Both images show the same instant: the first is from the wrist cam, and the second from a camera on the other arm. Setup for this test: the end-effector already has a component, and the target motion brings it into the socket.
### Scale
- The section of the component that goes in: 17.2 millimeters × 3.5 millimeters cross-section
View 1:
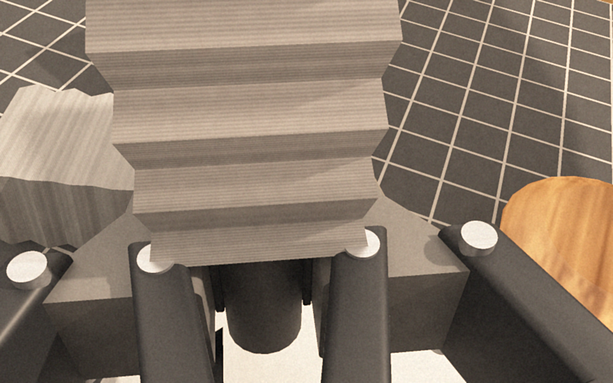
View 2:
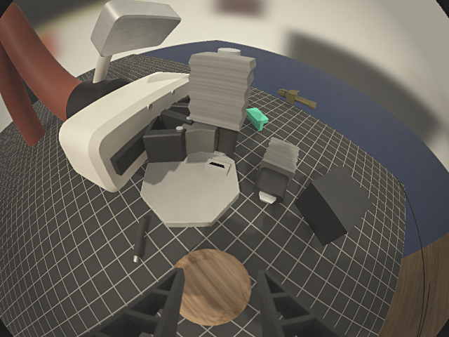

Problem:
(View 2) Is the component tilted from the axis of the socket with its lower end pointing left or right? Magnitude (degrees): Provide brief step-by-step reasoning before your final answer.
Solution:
Lower end at (215, 153)
50 mm back along its center line: (220, 99)
If it were straight, that would be at (217, 102)
The difference has a component of 2.8 px right
At about 1.46 px/mm, that's 2.8 / 1.46 = 1.9 mm
Its back end leans asin(1.9 / 50) = 2° that way, so its lower end points left
So: 2° left

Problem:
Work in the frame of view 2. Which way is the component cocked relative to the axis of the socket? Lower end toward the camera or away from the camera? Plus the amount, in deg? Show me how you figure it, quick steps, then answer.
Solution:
If it were straight, the component would be seen about 45° from end-on
It's seen about 50° from end-on
Its back end leans 50 - 45 = 5° away from the camera, so its lower end points toward the camera
So: 5° toward

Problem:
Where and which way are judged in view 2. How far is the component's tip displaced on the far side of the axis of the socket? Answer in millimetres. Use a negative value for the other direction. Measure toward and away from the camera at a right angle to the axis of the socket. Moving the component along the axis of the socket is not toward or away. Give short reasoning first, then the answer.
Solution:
View 2: lower end at (215, 153), socket at (217, 164)
View 1: lower end at (263, 296), socket at (214, 363)
Let g be the gap along the axis, d the offset away from view 2's camera, and s the offset to the right in view 2
s ≈ -2.0 mm
In view 2 it looks 9.5 mm out along the axis: 0.66 g + 0.76 d + 0.01 s = 9.5
In view 1 it looks 8.7 mm across the axis (right is positive): -0.95 d - 0.31 s = 8.7
Solving: g = 24.2 mm, d = -8.5 mm
So: -8.5
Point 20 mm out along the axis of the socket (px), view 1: (215, 312)
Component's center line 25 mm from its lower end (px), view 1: (257, 207)
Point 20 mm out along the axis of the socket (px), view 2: (218, 150)
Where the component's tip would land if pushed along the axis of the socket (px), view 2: (214, 171)
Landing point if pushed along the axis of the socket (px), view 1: (255, 359)

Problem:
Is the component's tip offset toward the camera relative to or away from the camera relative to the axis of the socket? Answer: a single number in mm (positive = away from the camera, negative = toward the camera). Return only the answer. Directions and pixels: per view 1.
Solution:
1.3

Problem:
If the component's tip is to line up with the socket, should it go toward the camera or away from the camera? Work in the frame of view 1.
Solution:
Toward
